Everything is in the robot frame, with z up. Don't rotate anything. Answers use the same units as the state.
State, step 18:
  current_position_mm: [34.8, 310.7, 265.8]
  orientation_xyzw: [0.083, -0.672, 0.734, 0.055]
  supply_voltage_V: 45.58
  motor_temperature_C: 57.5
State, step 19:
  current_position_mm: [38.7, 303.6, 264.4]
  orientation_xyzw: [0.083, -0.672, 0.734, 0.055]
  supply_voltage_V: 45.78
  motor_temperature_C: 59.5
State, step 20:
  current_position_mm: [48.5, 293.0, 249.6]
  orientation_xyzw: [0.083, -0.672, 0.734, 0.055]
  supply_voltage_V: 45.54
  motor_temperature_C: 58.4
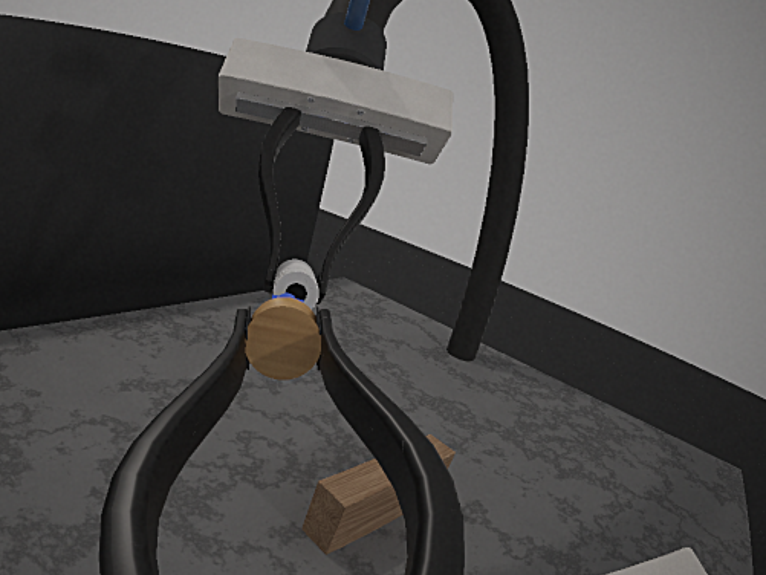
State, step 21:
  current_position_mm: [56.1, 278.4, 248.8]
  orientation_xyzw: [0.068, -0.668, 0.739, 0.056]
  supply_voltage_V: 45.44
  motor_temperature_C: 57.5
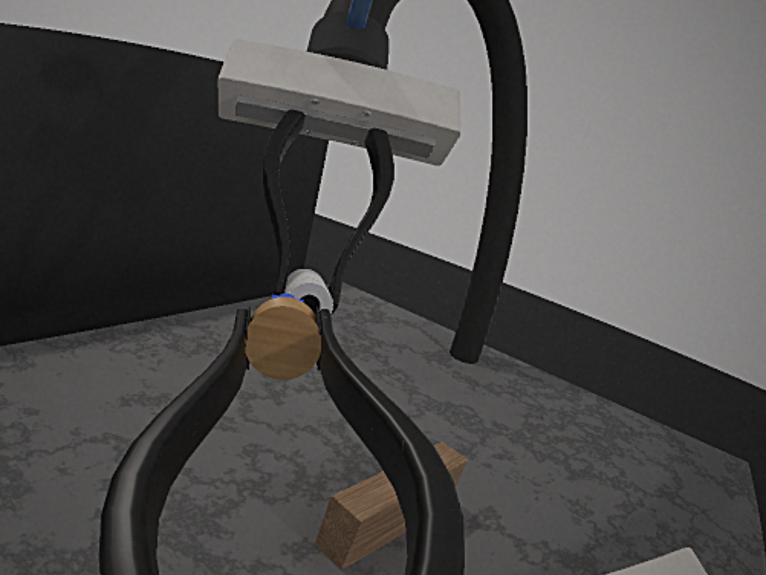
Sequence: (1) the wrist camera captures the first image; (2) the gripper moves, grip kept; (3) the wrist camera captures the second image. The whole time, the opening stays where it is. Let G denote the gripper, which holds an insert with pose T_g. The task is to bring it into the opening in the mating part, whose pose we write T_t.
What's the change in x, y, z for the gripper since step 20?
[7.6, -14.6, -0.8]
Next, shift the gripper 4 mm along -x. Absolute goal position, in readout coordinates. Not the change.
[52.1, 278.4, 248.8]
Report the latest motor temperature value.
57.5 C
